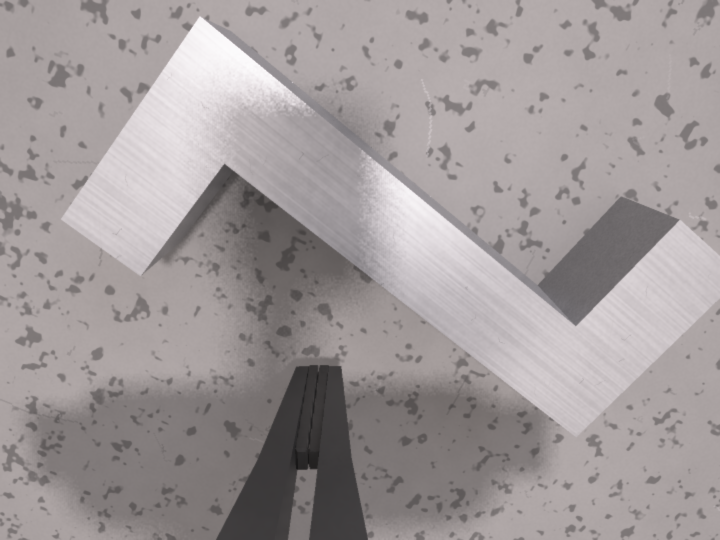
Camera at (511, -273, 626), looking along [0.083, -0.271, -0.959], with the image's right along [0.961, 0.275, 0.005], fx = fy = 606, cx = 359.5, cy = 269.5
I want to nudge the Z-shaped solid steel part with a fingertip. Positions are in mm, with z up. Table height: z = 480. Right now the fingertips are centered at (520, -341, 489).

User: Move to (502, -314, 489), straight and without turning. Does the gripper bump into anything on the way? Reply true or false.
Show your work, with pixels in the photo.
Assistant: Path of the gripper's tip: (319, 373) to (274, 252)
Height above the table: 9 mm to 9 mm
Nothing is in the way.
Answer: false

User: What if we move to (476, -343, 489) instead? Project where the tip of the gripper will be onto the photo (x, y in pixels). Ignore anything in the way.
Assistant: (141, 336)

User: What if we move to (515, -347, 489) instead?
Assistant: (292, 390)

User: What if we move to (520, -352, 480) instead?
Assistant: (310, 395)

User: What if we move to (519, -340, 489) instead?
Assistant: (315, 370)

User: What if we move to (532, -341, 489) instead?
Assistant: (364, 384)
